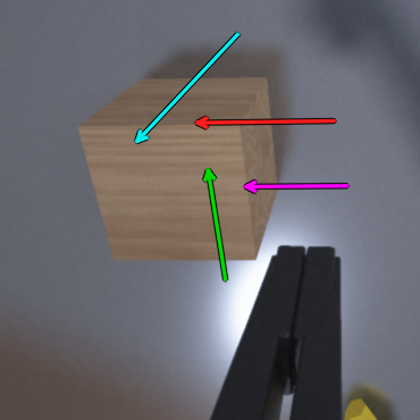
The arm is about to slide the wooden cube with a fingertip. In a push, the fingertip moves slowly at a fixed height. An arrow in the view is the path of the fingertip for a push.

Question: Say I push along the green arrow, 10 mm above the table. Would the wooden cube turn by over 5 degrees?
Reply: No
